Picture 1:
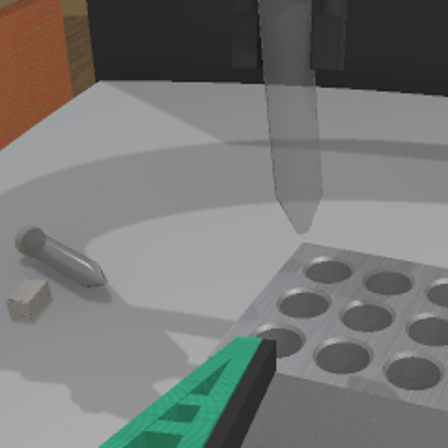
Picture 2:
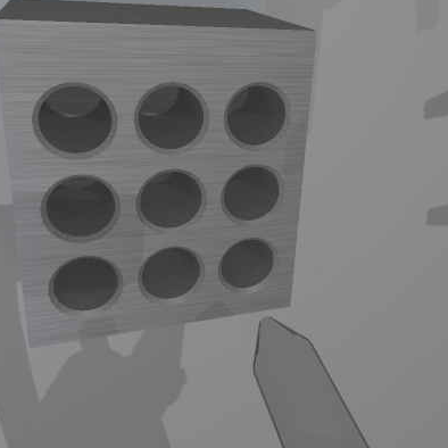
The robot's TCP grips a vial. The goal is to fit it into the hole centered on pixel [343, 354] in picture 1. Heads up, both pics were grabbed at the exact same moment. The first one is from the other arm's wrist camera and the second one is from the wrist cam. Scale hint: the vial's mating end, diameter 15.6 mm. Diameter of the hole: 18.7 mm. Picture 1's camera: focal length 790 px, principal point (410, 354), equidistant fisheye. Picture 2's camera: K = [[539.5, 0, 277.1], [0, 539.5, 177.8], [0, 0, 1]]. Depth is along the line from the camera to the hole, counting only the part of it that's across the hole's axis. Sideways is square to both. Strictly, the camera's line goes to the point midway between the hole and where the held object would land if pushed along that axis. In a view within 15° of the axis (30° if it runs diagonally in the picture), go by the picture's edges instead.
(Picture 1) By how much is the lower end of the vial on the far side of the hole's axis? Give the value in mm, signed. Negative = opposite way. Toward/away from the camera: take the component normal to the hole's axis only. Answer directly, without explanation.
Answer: 15.2

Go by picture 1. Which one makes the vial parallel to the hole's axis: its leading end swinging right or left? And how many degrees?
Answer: 2.8° left

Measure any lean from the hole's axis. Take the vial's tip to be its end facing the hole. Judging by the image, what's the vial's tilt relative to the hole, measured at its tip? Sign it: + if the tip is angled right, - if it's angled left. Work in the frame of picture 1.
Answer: 2.8°

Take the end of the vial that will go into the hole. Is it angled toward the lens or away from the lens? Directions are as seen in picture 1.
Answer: Toward the lens

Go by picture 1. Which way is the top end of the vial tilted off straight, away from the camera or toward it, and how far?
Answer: Away from the camera, 2.8 degrees

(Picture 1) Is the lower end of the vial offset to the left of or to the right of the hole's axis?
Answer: left

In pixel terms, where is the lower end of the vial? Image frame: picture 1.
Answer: (302, 231)

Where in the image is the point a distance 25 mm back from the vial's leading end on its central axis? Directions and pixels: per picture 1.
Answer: (296, 162)

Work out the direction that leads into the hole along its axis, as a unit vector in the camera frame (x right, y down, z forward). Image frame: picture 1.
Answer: [-0.04, 0.79, 0.61]

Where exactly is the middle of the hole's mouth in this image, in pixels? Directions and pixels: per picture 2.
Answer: (253, 195)

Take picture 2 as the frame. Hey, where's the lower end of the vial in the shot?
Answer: (266, 322)

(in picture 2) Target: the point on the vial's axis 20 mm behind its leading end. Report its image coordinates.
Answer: (292, 379)

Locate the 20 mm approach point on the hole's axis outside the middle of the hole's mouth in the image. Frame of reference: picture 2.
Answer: (275, 223)

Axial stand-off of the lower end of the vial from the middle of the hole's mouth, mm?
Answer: 41.1 mm

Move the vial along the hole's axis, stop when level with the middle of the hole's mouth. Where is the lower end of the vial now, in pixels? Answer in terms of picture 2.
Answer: (224, 247)

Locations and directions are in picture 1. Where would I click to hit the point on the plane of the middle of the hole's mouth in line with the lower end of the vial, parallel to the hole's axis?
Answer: (306, 330)

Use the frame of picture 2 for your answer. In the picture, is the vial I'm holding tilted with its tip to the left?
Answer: No

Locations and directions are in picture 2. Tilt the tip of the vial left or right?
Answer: Left

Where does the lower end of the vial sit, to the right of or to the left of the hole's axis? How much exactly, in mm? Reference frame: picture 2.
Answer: 17.1 mm left

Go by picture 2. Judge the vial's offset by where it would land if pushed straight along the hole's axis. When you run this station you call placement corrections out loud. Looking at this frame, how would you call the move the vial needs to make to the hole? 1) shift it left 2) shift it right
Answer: 2
